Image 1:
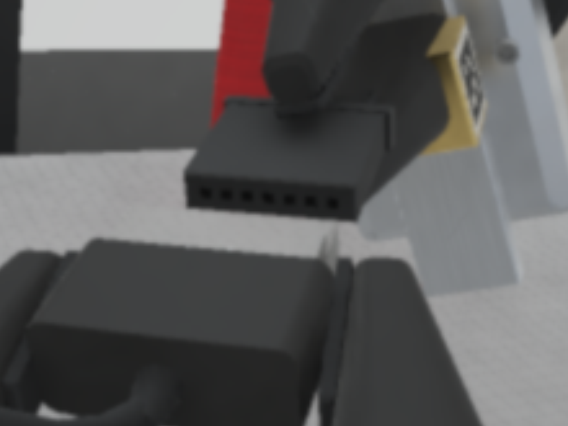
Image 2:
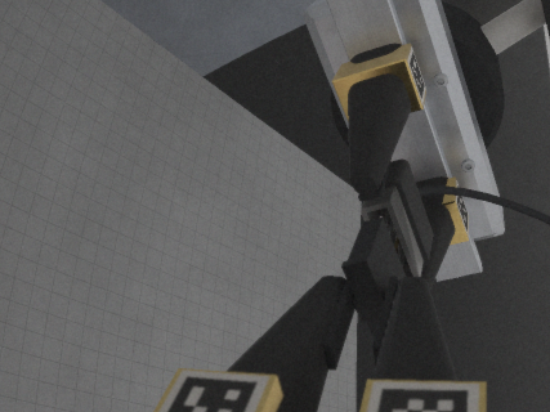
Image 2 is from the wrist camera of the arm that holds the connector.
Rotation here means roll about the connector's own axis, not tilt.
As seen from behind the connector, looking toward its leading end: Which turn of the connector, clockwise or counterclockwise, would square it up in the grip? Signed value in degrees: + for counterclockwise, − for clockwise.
-15
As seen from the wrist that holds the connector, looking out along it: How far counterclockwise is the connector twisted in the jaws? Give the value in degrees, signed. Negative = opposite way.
15
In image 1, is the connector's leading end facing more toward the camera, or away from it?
toward
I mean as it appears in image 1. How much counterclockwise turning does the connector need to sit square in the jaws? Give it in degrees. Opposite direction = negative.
15
